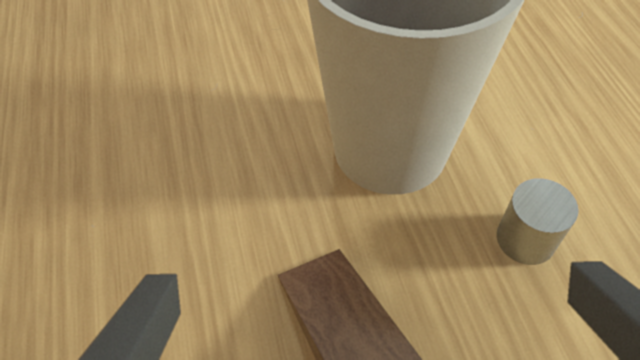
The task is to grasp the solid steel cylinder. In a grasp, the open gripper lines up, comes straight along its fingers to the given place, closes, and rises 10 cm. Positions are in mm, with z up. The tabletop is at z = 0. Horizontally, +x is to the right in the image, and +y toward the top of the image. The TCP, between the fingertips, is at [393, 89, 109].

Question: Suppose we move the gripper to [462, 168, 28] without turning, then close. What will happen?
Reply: It's held firmly, and lifts cleanly.

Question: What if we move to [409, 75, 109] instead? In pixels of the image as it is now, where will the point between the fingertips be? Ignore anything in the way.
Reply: [449, 342]

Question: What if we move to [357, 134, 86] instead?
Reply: [252, 190]

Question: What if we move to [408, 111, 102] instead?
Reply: [422, 226]

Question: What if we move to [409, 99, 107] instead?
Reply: [434, 254]

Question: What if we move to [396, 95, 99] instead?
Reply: [384, 283]

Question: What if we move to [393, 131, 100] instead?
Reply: [364, 170]

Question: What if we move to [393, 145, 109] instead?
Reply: [363, 115]

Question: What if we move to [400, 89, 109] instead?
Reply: [402, 288]
